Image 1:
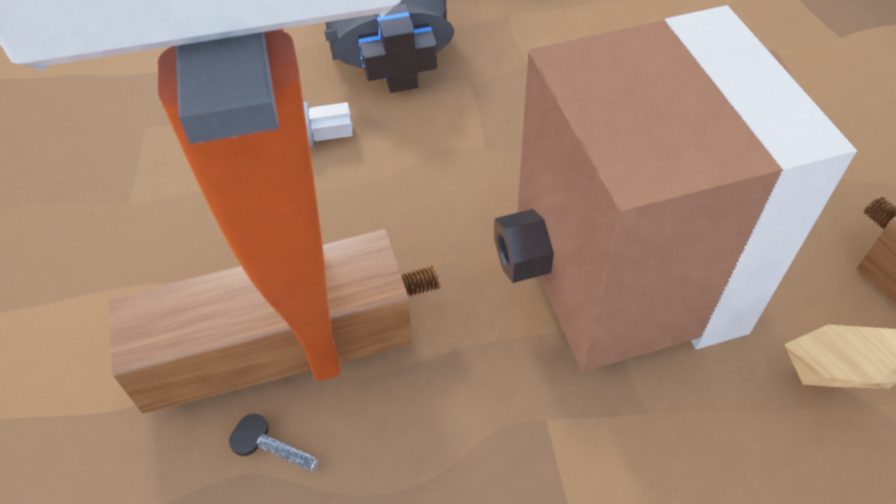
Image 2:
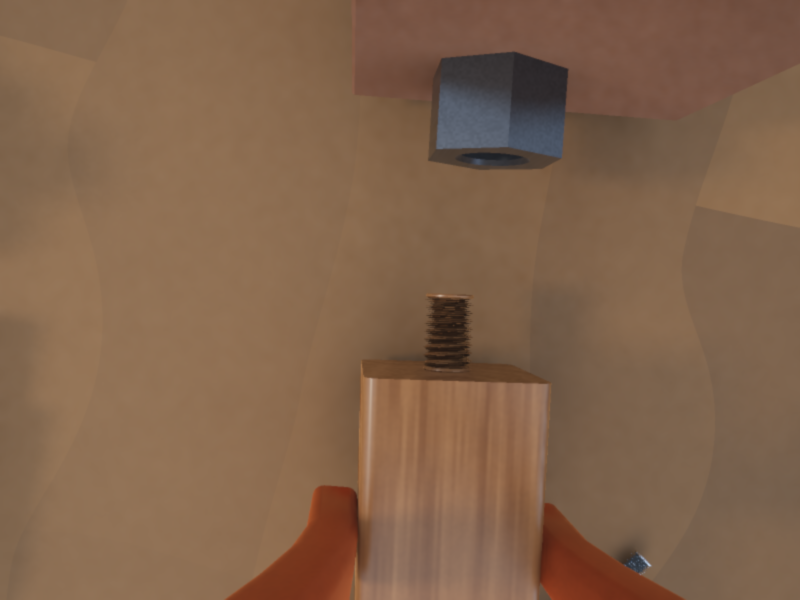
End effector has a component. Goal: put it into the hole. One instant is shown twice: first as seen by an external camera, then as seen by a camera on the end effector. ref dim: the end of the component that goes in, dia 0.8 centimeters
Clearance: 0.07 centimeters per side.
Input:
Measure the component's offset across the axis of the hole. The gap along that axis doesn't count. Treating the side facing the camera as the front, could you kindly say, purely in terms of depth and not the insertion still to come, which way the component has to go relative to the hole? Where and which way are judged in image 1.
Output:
Toward the front

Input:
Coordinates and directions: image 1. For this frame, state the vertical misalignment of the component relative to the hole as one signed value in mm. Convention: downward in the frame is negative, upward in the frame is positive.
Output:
-3 mm

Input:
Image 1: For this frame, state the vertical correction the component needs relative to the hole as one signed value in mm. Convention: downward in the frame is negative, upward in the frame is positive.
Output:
+3 mm

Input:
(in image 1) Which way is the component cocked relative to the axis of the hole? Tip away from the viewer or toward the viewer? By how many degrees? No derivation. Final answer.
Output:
away, 2°
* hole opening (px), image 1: [503, 250]
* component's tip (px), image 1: [436, 277]
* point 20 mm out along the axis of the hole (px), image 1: [439, 267]
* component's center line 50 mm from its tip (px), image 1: [274, 318]
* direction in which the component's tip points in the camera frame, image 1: [0.95, -0.24, 0.19]
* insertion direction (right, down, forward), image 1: [0.96, -0.24, 0.15]
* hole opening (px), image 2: [491, 159]
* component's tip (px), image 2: [449, 294]
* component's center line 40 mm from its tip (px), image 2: [439, 541]
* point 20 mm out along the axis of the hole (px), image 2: [482, 296]
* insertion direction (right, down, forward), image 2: [0.06, -1.00, -0.05]
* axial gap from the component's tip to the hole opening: 20 mm
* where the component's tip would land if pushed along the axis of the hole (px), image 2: [458, 167]
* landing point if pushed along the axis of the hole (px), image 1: [498, 261]
